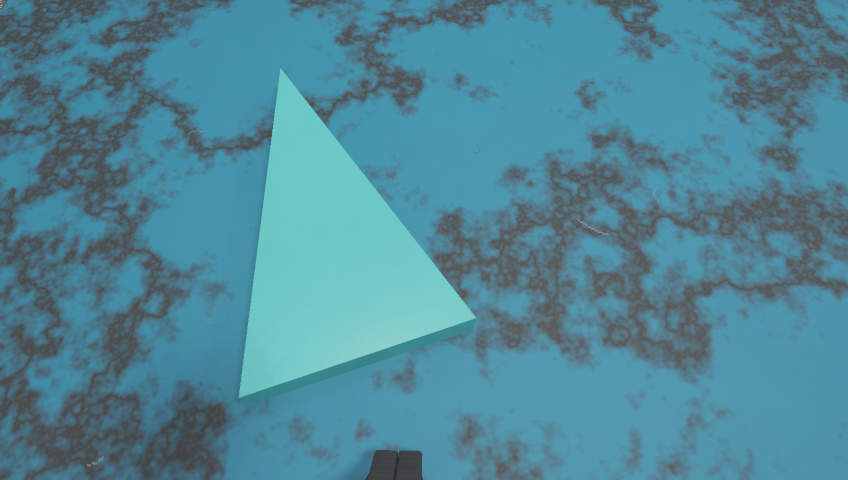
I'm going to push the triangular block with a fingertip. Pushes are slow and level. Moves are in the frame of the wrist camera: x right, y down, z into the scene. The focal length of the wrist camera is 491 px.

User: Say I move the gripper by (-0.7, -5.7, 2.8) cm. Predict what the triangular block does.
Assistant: It slides, and turns counterclockwise by about 15° (seen from above).

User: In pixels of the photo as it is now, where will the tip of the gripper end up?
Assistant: (382, 262)

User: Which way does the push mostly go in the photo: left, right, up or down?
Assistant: up

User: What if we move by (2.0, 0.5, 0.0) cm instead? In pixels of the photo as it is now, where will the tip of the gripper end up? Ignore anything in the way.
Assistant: (466, 479)
